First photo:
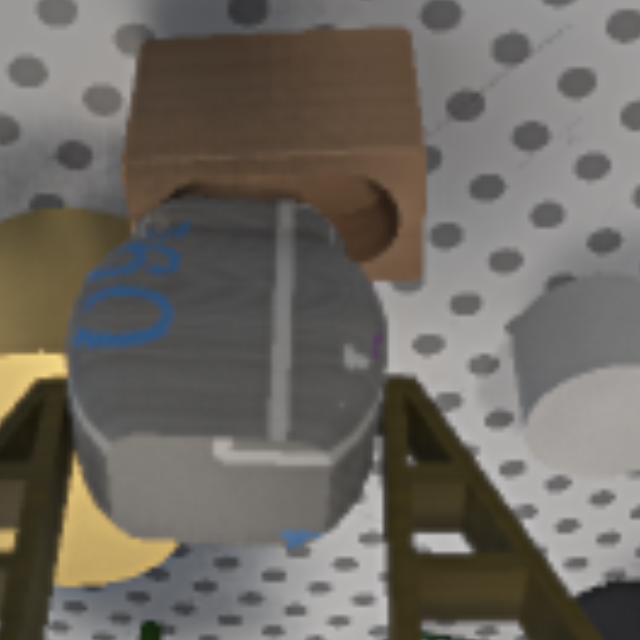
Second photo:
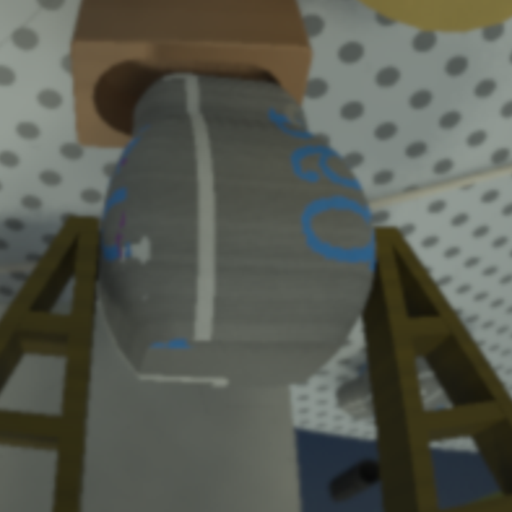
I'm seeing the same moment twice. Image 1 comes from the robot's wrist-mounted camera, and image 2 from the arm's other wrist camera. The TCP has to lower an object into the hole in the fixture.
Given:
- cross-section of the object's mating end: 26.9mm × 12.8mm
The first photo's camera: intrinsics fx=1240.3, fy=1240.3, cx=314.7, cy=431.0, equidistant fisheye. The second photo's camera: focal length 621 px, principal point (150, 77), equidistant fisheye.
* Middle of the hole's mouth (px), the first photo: (277, 224)
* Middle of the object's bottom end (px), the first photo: (238, 235)
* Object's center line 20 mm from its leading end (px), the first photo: (230, 342)
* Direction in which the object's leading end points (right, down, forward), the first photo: [0.00, -0.72, 0.69]
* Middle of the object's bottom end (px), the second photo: (220, 103)
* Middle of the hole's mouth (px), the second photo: (188, 101)
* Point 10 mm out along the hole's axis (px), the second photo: (189, 146)
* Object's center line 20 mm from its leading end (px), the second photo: (227, 209)
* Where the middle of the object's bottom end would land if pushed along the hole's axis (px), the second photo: (219, 99)
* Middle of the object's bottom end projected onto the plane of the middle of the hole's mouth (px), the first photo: (239, 230)
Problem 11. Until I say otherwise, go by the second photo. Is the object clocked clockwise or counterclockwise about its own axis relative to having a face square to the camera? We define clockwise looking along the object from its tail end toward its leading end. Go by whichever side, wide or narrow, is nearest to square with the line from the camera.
Clockwise
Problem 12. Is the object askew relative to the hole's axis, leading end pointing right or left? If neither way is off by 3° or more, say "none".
none
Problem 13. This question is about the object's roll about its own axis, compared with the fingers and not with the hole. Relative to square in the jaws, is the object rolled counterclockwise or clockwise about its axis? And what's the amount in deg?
3.5° clockwise
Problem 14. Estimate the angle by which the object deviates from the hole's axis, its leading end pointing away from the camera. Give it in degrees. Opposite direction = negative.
-6.3
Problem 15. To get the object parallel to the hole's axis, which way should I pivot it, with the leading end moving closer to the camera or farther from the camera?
Farther
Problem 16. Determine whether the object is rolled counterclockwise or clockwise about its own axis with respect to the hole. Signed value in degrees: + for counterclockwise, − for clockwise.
-5.9
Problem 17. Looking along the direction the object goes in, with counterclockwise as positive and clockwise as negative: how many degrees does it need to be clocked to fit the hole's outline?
5.9°
